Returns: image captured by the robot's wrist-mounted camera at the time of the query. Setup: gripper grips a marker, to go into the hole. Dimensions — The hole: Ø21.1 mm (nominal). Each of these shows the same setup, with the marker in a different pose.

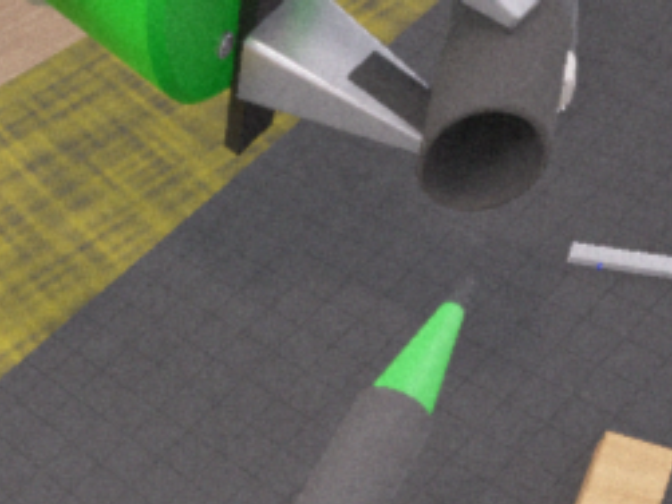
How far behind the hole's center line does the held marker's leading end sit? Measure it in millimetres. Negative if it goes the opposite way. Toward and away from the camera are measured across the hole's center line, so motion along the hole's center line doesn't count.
-4.2

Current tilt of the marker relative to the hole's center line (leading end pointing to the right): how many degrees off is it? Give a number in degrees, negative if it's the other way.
16.1

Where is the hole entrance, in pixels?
x=480, y=163

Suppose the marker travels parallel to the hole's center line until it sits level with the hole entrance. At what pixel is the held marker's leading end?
x=497, y=143

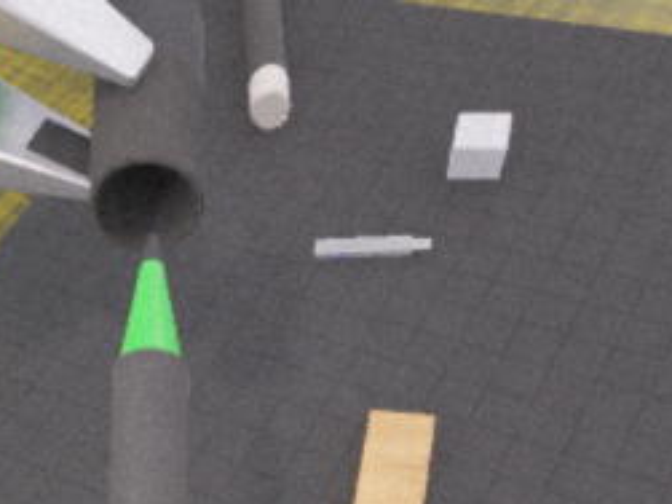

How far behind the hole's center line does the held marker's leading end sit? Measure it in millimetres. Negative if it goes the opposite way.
-4.9

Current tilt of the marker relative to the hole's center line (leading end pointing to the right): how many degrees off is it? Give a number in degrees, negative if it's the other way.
0.0

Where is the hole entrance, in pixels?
x=146, y=208

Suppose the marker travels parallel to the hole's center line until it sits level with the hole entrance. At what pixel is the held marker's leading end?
x=153, y=188

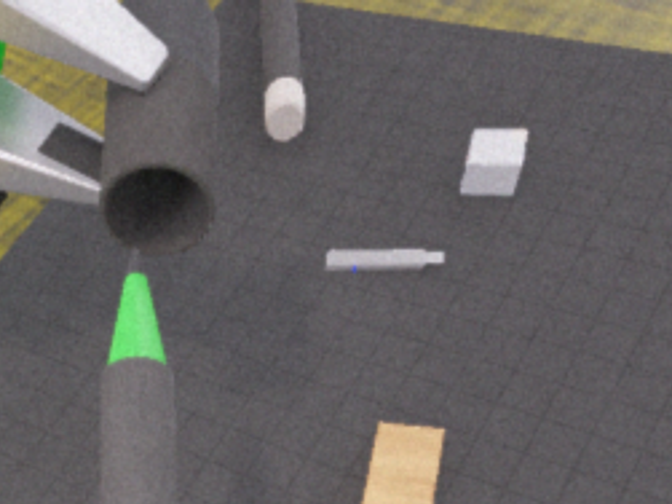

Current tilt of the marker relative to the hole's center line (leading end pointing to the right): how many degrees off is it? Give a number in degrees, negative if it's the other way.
-3.2

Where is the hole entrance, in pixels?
x=156, y=213

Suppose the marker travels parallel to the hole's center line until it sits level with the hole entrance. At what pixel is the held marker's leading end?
x=137, y=212

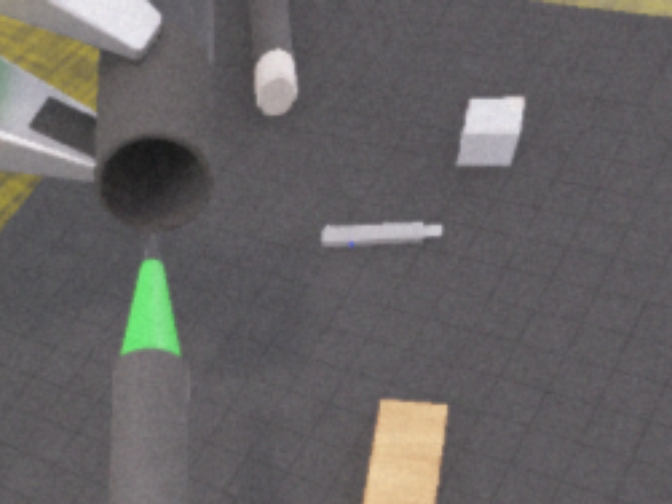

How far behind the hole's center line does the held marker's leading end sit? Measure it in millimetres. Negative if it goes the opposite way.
0.0

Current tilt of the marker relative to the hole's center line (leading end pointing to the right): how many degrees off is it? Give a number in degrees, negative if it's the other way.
0.0

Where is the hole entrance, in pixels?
x=153, y=187

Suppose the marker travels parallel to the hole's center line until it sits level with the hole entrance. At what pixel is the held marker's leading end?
x=153, y=187

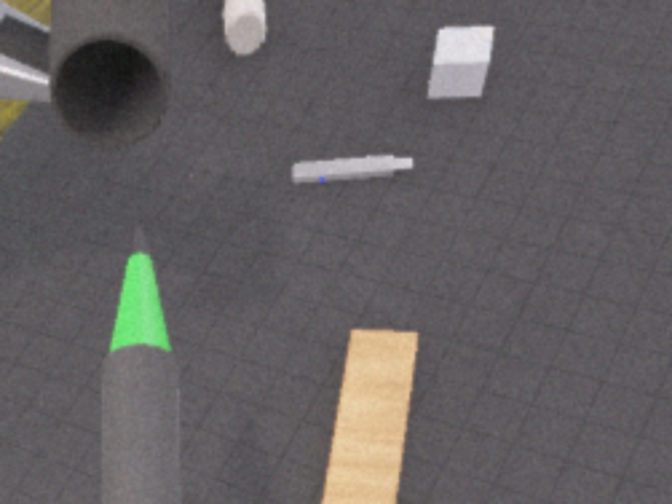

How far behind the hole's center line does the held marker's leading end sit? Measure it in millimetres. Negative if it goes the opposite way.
2.3

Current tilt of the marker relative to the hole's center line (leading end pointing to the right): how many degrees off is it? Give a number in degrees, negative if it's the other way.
0.0

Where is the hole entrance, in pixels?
x=109, y=96

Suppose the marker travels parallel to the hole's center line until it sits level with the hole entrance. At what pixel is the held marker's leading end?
x=138, y=108

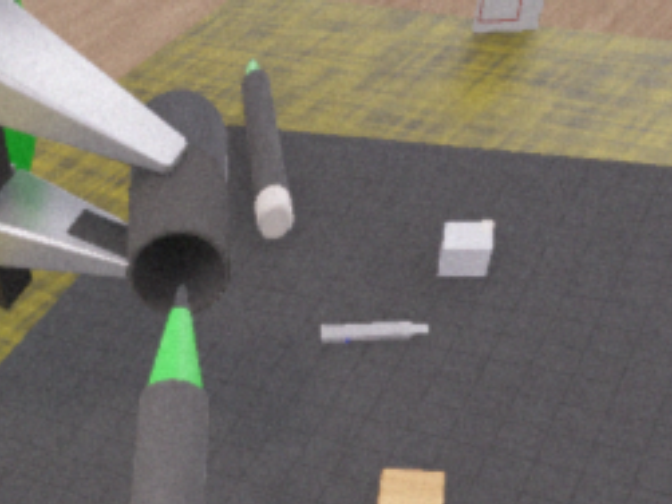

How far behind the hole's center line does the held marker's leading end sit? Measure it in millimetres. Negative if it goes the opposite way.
-5.3

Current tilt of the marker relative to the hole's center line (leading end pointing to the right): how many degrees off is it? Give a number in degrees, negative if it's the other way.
3.2

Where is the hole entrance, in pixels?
x=178, y=275

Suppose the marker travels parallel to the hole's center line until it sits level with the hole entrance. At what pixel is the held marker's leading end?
x=182, y=255

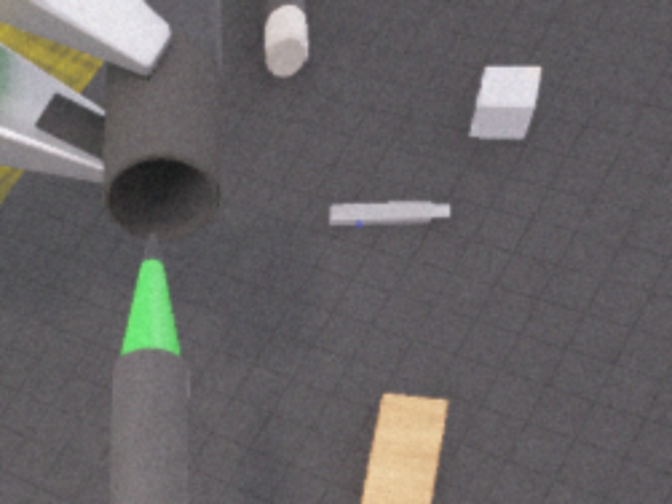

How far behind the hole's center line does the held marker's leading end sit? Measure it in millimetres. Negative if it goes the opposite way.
-2.7

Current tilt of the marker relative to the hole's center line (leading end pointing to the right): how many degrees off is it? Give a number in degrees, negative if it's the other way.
-0.1

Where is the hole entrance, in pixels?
x=161, y=201

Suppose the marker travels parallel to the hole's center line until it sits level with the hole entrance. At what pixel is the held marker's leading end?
x=153, y=191

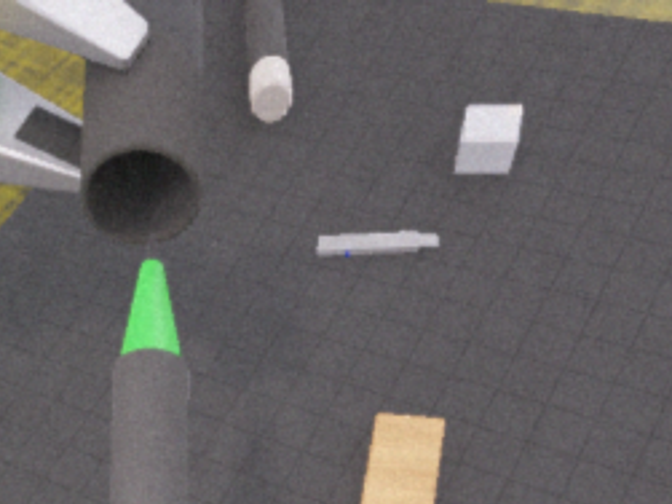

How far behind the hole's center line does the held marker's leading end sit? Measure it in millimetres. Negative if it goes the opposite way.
2.6

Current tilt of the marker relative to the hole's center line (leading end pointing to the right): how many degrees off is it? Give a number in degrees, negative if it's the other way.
0.0

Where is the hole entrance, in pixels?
x=140, y=199

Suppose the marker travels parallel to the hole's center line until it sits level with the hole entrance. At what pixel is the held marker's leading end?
x=153, y=211
